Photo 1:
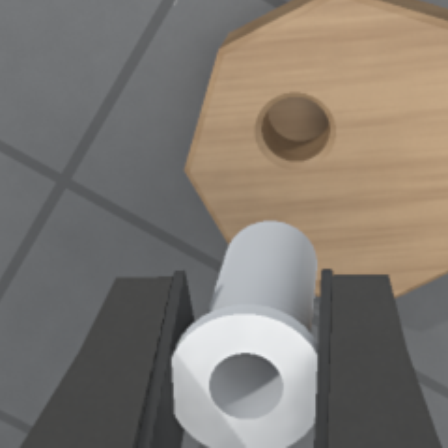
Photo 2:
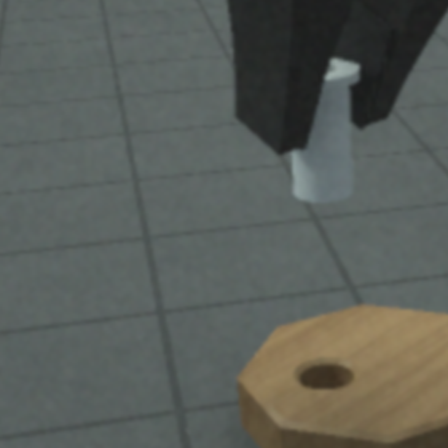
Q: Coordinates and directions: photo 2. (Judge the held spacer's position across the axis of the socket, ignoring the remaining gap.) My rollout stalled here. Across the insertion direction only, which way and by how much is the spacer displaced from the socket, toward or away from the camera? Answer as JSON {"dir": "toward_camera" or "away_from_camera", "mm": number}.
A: {"dir": "toward_camera", "mm": 2}
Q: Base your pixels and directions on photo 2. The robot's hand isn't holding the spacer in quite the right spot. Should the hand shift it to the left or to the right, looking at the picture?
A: It should shift it to the left.
